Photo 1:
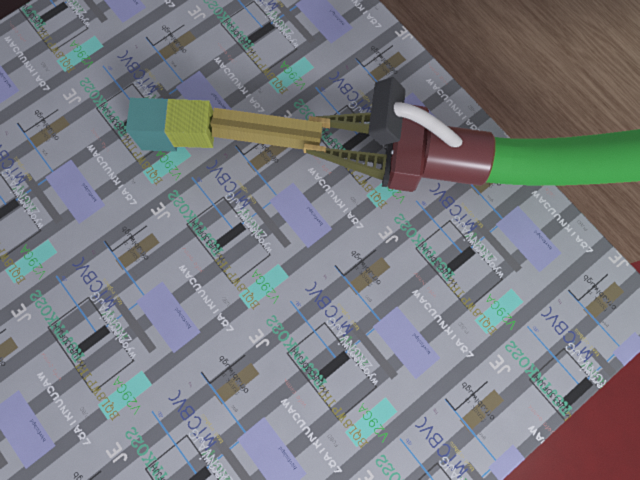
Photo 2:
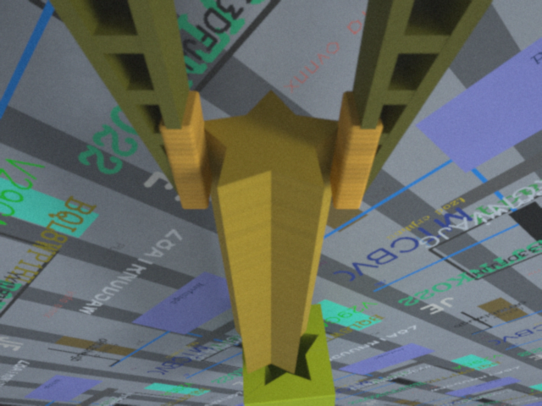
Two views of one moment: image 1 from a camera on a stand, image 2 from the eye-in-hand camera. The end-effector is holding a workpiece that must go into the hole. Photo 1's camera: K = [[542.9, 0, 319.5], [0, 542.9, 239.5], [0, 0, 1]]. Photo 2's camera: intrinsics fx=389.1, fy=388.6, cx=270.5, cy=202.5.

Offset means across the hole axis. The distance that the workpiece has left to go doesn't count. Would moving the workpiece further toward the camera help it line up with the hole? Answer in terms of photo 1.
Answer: Yes

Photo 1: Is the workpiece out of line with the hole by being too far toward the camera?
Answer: No

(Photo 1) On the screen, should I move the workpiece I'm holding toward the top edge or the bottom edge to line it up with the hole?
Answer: bottom

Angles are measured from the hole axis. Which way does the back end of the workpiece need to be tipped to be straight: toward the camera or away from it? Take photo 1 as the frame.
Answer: The back end needs to be tipped away from the camera.

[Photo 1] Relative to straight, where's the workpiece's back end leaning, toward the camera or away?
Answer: It's leaning toward the camera.

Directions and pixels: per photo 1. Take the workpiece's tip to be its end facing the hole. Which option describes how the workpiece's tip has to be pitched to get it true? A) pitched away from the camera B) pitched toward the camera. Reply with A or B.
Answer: B

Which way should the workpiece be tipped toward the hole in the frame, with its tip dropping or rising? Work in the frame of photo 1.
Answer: dropping

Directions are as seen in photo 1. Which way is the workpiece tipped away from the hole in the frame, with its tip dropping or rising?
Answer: rising

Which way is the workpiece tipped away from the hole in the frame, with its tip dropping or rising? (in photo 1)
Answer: rising
